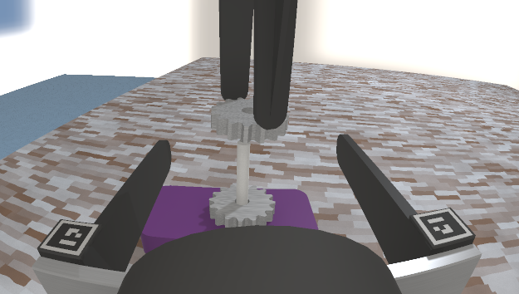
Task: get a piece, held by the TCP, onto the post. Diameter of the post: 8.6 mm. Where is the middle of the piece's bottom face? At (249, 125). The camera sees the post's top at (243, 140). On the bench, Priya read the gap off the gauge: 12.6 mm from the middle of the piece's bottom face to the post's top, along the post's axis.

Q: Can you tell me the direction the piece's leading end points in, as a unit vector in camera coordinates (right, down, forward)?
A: [-0.07, 0.93, 0.35]
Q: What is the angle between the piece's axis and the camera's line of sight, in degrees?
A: 66°
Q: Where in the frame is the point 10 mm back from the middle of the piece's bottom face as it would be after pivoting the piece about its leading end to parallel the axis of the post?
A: (249, 110)
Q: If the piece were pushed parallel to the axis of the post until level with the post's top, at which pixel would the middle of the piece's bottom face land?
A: (248, 144)
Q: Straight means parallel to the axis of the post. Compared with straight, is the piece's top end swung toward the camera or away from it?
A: The top end is swung toward the camera.
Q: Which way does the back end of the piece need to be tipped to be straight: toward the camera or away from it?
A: The back end needs to be tipped away from the camera.
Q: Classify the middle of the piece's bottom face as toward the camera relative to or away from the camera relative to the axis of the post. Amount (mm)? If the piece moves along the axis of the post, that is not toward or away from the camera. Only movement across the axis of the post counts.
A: toward, 5.2 mm
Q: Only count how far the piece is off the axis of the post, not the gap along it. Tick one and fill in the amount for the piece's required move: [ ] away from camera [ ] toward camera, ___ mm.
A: Away from camera, 5.2 mm
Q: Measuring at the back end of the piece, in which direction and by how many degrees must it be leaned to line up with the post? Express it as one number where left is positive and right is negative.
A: +2°
